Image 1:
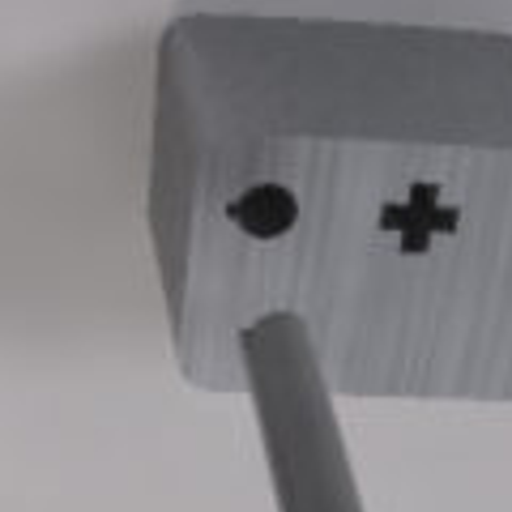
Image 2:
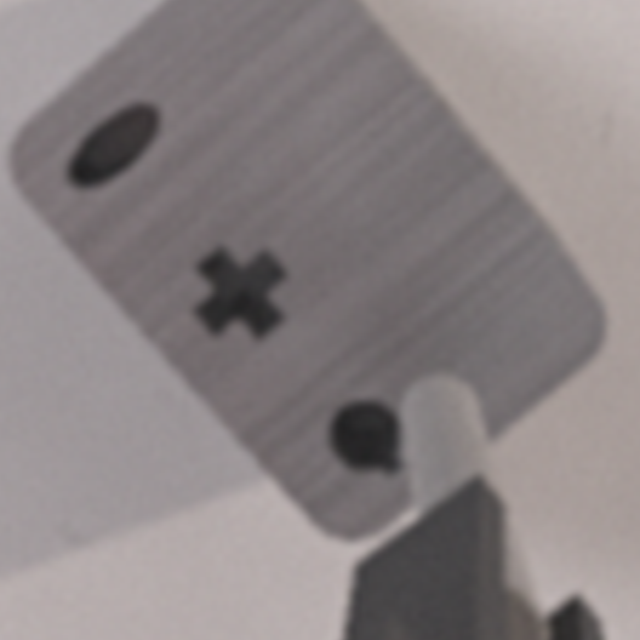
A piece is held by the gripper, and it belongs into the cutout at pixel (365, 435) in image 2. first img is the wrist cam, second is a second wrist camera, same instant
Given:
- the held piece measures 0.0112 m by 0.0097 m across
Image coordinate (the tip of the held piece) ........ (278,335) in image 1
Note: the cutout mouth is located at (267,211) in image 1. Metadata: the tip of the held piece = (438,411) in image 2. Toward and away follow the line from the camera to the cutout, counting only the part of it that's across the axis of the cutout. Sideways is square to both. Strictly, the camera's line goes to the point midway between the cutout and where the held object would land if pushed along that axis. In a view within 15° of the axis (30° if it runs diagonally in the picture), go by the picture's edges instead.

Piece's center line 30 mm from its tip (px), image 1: (313,461)
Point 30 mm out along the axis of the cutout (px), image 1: (302,317)
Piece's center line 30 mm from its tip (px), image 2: (454,476)
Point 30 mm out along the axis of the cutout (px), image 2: (369,499)
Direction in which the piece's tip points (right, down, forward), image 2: [-0.08, -0.19, 0.98]
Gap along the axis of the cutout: 1.76 cm
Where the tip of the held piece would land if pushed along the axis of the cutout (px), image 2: (432,379)
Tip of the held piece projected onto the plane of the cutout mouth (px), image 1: (260,274)
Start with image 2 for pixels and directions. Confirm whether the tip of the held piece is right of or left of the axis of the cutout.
Right
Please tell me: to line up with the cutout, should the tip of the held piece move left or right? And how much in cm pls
Left, 0.90 cm
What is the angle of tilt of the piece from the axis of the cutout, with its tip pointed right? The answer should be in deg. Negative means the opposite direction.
-0.4
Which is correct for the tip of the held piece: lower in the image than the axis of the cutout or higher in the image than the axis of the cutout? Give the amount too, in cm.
Higher, 0.76 cm
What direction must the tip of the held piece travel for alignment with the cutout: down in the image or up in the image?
Down
